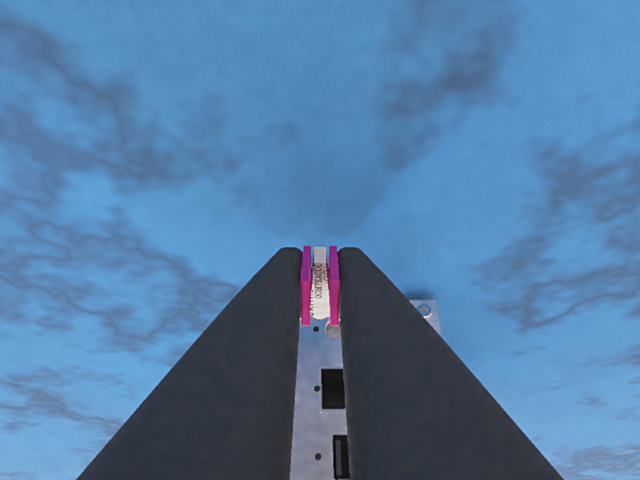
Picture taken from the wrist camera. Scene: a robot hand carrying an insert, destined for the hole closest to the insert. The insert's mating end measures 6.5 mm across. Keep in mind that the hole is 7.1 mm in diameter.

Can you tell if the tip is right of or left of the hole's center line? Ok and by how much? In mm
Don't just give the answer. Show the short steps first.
Tip at (320, 309), hole at (336, 329)
Gap along the axis ≈ 19.1 mm
Pushed straight in, it lands at (320, 338)
Its miss has a component of 16.4 px left
Scale that way ≈ 3.05 px/mm
Offset = 16.4 / 3.05 = 5.4 mm
Answer: Left, 5.4 mm
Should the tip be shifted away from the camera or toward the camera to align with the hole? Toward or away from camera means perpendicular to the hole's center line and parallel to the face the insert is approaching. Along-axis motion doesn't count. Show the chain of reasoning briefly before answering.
Tip at (320, 309), hole at (336, 329)
Gap along the axis ≈ 19.1 mm
Pushed straight in, it lands at (320, 338)
Its miss has a component of 9.7 px toward the camera
Scale that way ≈ 2.76 px/mm
Offset = 9.7 / 2.76 = 3.5 mm
Answer: Away
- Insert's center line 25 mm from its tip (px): (320, 263)
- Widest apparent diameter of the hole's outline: 22 px
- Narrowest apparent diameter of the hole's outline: 19 px
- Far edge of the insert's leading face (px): (320, 300)
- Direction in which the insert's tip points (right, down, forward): [0.00, 0.59, 0.81]
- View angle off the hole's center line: 27°
